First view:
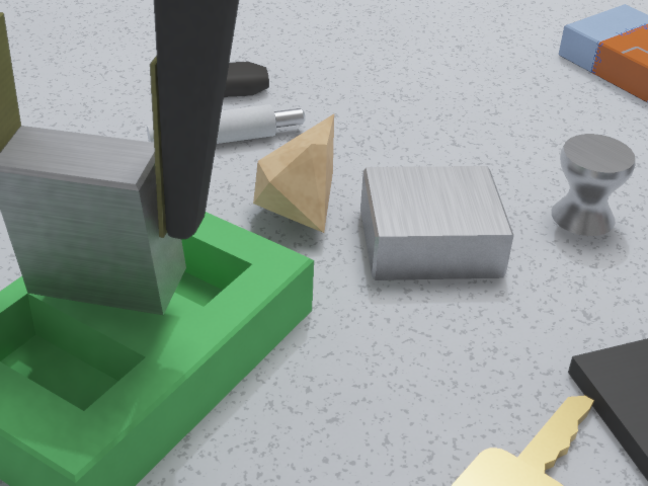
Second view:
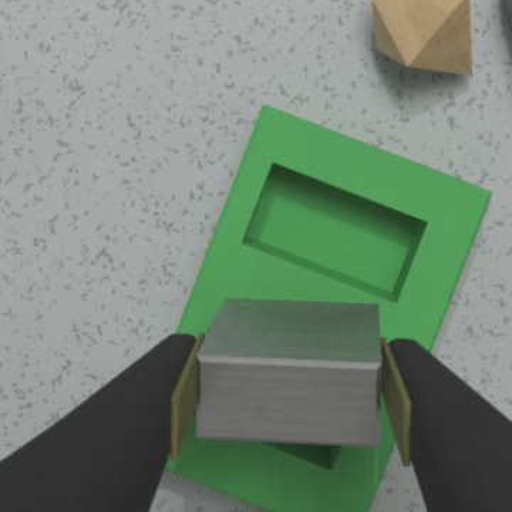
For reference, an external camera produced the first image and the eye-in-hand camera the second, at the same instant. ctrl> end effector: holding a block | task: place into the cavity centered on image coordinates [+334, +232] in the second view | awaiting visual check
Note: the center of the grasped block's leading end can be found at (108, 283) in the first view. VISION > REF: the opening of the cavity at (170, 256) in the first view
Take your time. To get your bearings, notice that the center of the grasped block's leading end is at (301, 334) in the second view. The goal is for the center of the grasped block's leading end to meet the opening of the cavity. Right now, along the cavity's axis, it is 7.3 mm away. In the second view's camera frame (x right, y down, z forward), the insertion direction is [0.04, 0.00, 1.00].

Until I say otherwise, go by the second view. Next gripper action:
Swing the block's back end 2.6° right and 5.3° up in the image, pivoting on its leading end. Twist it 19.9° clockwise, as seen from its back end. Move the block 7 mm right and 21 mm up in the image. Then push it straight in.
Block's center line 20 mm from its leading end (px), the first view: (92, 218)
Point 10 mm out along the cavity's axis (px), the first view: (167, 225)
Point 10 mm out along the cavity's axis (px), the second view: (334, 238)
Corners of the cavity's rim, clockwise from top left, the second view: (272, 162), (428, 222), (396, 303), (241, 243)
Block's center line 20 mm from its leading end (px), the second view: (294, 367)
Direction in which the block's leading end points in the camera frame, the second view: [0.09, -0.10, 0.99]
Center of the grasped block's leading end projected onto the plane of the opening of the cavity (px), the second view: (301, 327)
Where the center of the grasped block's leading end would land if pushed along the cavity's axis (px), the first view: (111, 306)

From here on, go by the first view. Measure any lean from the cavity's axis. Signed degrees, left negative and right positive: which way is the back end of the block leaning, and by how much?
-4.5°

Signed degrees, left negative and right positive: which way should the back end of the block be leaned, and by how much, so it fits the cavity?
+4.5°
